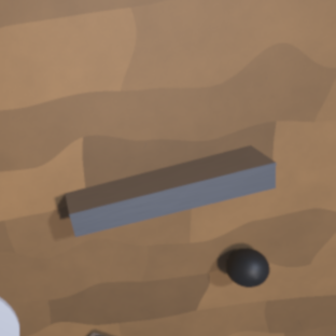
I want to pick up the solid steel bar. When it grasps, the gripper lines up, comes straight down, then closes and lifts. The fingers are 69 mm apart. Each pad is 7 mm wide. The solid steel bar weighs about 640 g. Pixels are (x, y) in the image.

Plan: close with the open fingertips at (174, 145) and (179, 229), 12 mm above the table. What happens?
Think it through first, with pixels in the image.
Way in: clear.
The fingers overlap it by 20 mm from their tips.
Width at the pads: 19 mm
Once gripped, the pads press on it head-on.
Weight: about 640 g
Center of mass: (163, 190), 10 mm horizontally from the middle of where it's gripped
The pads can hold that.
Answer: It's held firmly, and lifts cleanly.
